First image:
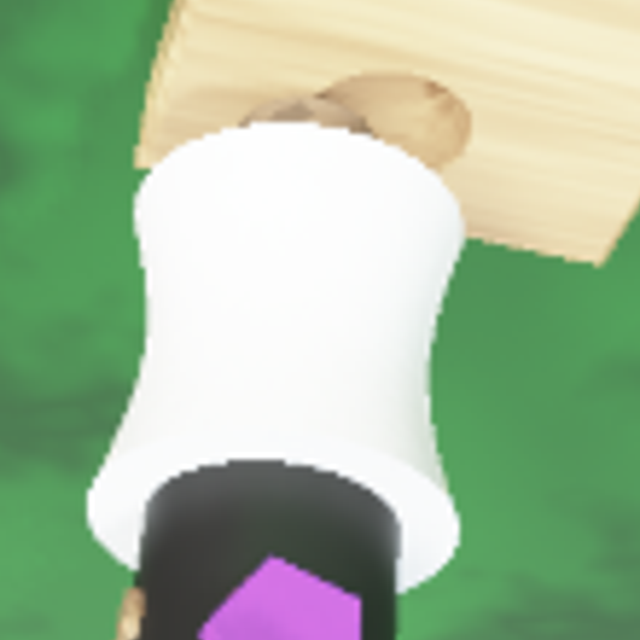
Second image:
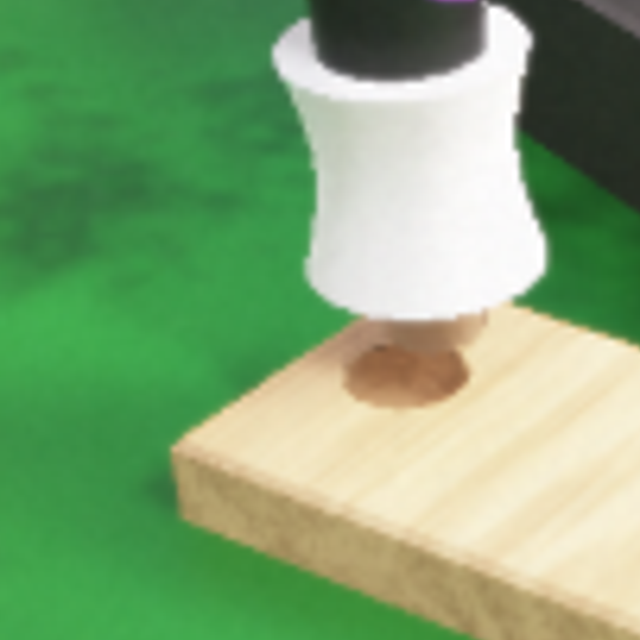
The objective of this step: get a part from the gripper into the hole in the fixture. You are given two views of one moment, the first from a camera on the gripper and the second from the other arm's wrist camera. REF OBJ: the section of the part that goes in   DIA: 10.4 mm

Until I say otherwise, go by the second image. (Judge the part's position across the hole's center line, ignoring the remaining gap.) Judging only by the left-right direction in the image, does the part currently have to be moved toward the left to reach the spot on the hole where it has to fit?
Yes
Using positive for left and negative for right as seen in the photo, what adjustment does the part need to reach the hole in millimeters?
+3.2 mm
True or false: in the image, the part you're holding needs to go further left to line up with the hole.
True
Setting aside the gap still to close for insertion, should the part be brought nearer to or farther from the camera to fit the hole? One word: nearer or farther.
nearer
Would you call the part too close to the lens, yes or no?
No
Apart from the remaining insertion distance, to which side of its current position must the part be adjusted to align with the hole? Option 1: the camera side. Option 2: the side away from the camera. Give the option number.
1
